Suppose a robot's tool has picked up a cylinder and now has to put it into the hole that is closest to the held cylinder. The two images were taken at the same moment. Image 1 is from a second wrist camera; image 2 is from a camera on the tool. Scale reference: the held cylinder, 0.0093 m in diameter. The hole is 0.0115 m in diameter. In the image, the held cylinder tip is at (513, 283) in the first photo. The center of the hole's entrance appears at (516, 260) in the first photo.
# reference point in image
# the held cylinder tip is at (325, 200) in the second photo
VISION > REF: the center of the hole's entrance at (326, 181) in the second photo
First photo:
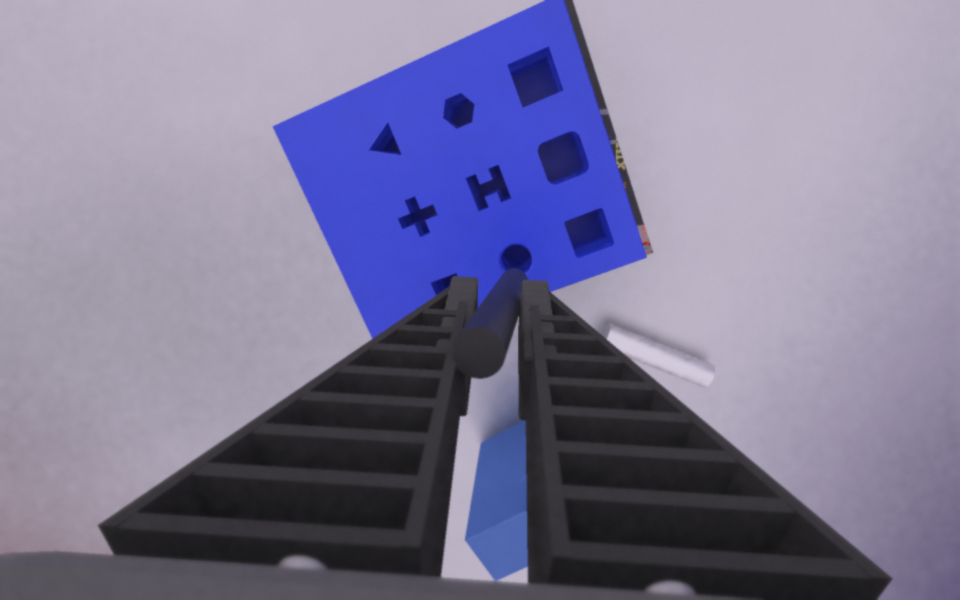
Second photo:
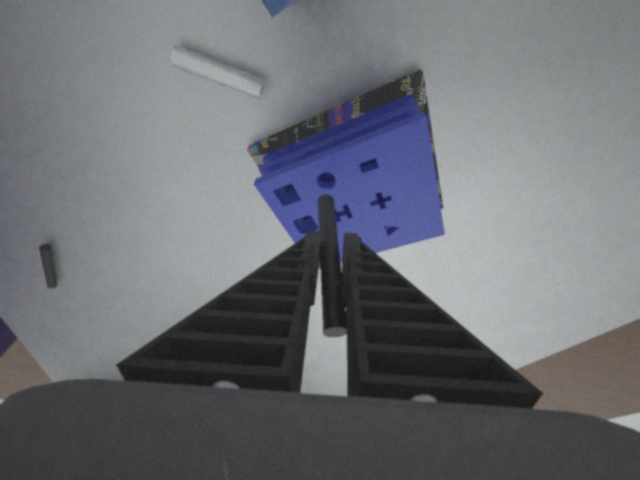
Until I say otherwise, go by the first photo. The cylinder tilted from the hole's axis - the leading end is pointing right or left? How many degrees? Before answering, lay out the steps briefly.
Leading end at (513, 283)
50 mm back along its center line: (495, 319)
If it were straight, that would be at (508, 336)
The difference has a component of 13.1 px left
At about 4.57 px/mm, that's 13.1 / 4.57 = 2.9 mm
Its tail end leans asin(2.9 / 50) = 3° that way, so its leading end points right
So: 3° right
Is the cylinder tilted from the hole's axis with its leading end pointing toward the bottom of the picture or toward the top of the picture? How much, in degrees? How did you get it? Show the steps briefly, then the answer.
Leading end at (513, 283)
50 mm back along its center line: (495, 319)
If it were straight, that would be at (508, 336)
The difference has a component of 16.4 px toward the top of the picture
At about 4.33 px/mm, that's 16.4 / 4.33 = 3.8 mm
Its tail end leans asin(3.8 / 50) = 4° that way, so its leading end points toward the bottom of the picture
So: 4° down
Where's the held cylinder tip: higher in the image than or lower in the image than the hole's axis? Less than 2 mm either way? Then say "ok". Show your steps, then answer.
Leading end at (513, 283), hole at (516, 260)
Gap along the axis ≈ 24.0 mm
Pushed straight in, it lands at (515, 267)
Its miss has a component of 6.8 px toward the bottom of the picture
Scale that way ≈ 2.73 px/mm
Offset = 6.8 / 2.73 = 2.5 mm
So: Lower
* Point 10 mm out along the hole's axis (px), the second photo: (325, 190)
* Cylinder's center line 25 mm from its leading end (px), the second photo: (328, 234)
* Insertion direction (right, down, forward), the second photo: [0.02, -0.70, 0.71]
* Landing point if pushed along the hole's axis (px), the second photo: (326, 177)
